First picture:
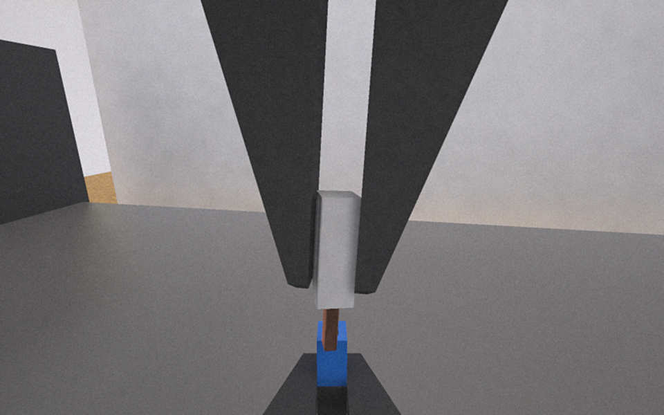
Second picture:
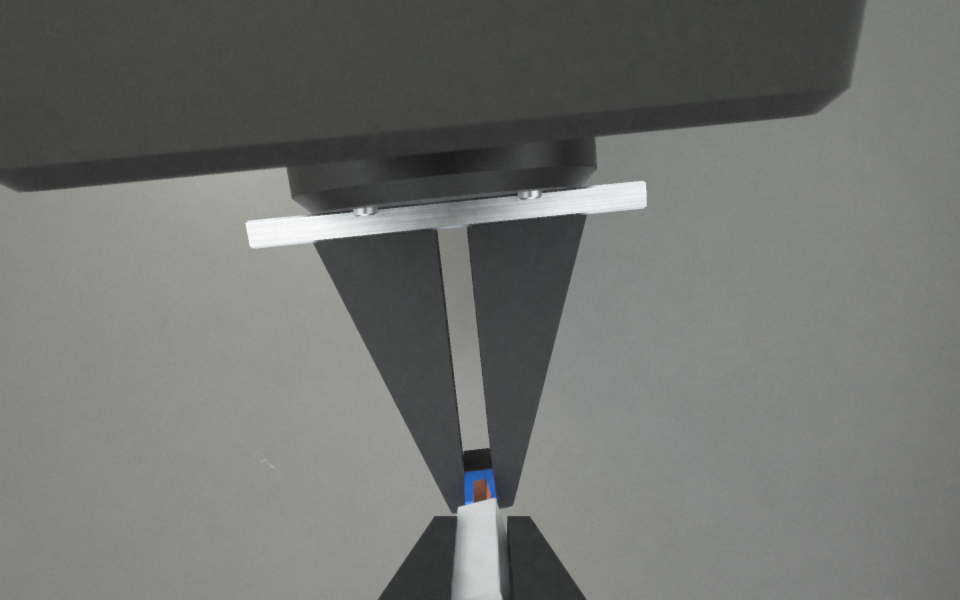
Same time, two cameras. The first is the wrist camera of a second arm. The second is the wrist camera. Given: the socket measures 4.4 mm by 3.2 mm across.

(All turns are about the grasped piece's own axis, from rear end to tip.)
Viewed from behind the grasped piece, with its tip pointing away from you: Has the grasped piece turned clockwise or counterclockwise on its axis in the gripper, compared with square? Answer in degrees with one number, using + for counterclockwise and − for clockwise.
16.0
